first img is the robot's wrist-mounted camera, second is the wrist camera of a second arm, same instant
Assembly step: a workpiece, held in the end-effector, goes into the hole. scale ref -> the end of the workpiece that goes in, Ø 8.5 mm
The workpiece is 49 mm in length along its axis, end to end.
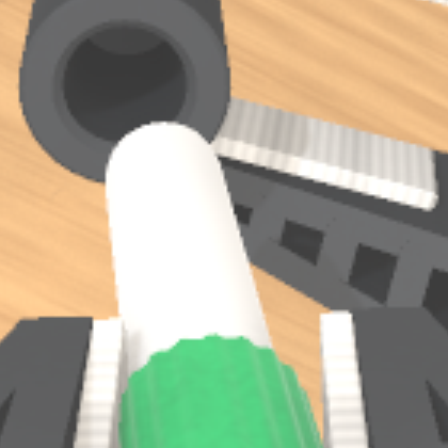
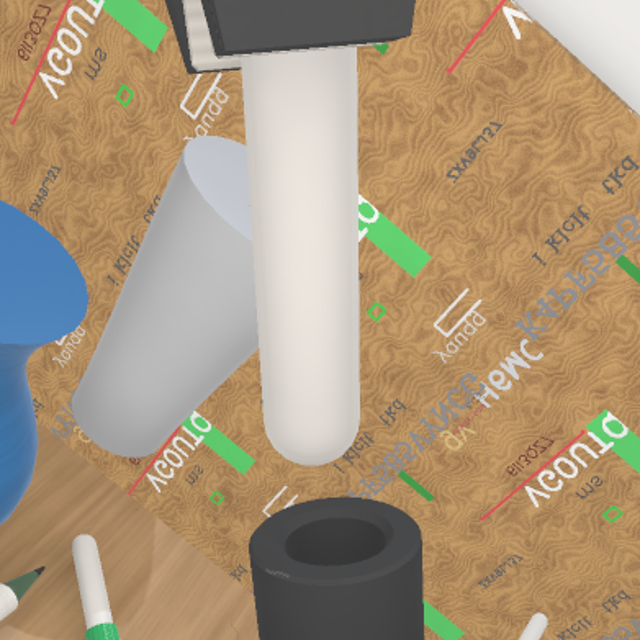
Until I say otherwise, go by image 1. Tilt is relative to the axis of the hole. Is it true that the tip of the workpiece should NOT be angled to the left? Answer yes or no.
yes
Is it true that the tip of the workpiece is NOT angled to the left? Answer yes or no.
no
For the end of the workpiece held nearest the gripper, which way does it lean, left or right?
right
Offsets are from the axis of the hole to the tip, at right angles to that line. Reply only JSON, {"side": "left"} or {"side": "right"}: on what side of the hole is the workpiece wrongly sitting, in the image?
{"side": "right"}
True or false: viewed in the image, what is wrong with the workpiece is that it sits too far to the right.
True
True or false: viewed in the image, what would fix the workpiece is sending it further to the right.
False
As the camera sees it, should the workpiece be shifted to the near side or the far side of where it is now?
the near side
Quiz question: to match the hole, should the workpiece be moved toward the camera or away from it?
Toward it
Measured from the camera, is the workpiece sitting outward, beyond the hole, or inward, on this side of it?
Outward
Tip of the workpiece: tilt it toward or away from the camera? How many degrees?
Toward, 2°
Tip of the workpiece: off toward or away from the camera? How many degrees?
Away, 2°
